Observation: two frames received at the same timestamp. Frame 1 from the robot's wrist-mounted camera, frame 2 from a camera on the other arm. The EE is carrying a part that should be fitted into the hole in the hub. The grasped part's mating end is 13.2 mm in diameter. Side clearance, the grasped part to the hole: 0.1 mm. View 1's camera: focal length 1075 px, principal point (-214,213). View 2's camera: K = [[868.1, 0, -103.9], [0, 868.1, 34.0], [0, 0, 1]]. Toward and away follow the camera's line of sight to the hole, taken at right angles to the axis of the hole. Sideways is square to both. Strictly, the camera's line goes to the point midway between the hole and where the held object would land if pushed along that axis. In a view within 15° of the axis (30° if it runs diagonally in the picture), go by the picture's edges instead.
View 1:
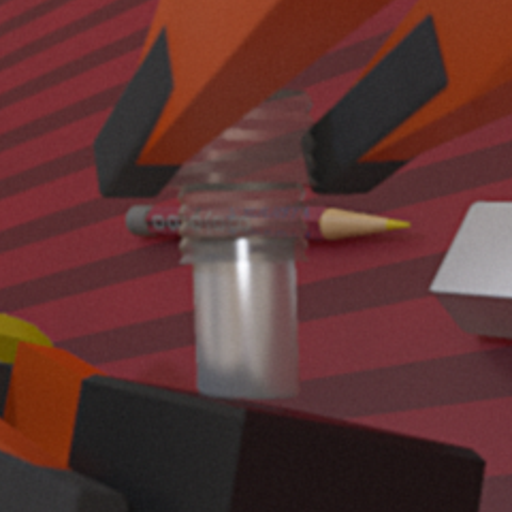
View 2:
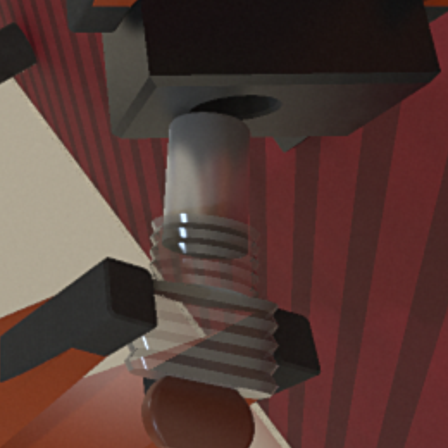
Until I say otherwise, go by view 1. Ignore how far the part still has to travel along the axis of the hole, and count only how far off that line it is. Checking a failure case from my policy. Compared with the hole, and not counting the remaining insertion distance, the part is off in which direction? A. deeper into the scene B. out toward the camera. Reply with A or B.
B
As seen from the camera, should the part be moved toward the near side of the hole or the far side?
far
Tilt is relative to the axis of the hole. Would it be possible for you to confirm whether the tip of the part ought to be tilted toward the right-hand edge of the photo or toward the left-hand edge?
It ought to be tilted toward the left-hand edge.
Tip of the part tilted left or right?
Right
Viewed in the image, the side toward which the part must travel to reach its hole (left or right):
Left
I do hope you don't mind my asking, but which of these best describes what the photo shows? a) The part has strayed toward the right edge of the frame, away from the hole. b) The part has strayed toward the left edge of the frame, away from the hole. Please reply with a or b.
a
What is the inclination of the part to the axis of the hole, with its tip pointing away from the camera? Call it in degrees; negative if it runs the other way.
5
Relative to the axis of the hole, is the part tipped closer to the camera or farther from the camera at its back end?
Closer
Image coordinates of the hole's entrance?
(235,401)
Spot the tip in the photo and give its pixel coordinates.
(248,393)
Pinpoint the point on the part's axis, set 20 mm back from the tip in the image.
(242,250)
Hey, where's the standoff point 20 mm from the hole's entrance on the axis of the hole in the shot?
(257,266)
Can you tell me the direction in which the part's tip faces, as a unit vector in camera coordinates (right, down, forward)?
[0.02, 1.00, -0.06]
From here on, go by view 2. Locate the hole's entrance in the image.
(234,109)
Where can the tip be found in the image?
(209,126)
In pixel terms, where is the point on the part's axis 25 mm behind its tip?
(203,270)
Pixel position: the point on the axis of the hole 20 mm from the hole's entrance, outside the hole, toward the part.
(253,228)
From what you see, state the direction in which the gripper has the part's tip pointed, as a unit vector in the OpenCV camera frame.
[0.20, -0.88, 0.43]
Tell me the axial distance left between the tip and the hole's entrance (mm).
1.6
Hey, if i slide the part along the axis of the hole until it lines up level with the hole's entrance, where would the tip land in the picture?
(208,118)
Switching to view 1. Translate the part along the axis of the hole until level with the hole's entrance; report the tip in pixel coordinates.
(246,404)
